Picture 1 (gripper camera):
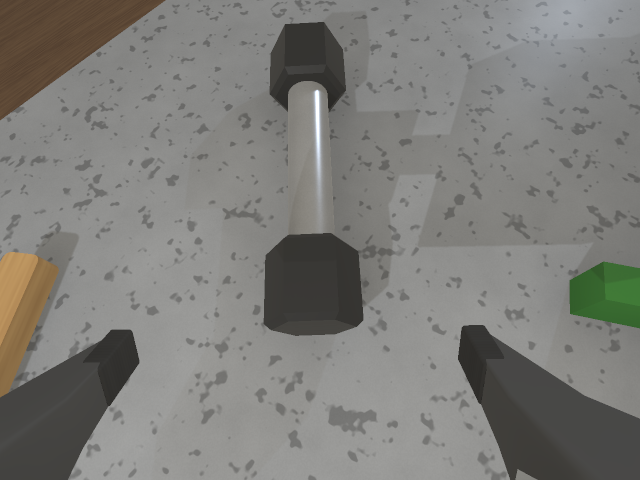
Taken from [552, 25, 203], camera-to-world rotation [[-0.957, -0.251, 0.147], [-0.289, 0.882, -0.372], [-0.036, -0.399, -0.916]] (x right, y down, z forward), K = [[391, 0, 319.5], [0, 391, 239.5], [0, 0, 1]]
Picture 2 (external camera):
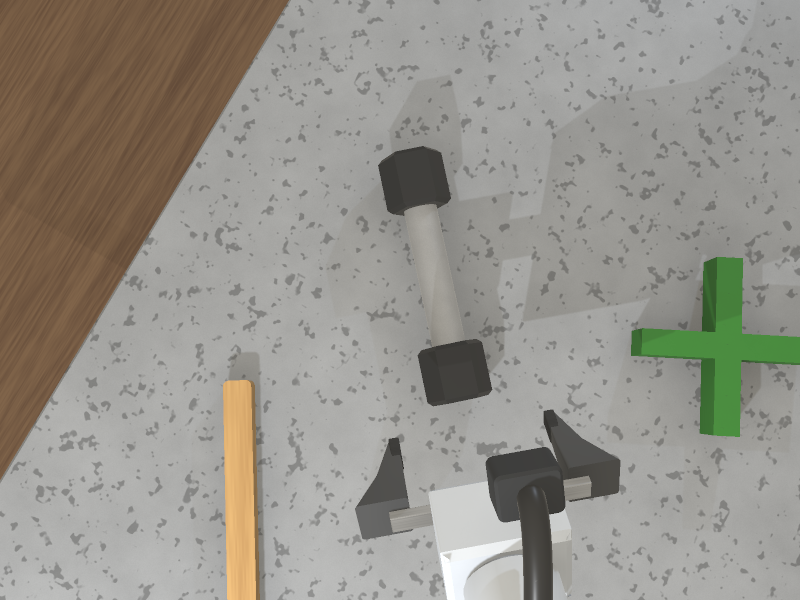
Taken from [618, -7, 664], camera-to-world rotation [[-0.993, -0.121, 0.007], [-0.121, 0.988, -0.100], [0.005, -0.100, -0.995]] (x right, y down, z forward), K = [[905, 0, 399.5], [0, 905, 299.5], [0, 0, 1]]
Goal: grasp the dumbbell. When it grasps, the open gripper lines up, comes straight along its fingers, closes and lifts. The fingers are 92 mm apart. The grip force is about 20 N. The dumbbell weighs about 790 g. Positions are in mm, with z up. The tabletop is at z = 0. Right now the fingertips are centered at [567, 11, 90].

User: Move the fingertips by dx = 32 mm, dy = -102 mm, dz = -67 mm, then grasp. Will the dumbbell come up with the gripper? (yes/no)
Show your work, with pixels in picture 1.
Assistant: Open fingertips: [227, 166] and [394, 162]
Their height above the table: 23 mm
Way in: clear.
The fingers overlap it by 17 mm from their tips.
Width at the pads: 23 mm
Once gripped, the pads press on it head-on.
Weight: about 790 g
Center of mass: [309, 165]
The pads can hold that.
Answer: yes

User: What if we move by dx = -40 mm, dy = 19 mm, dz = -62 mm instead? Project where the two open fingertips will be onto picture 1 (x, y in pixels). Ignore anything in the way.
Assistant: [275, 444] and [508, 444]
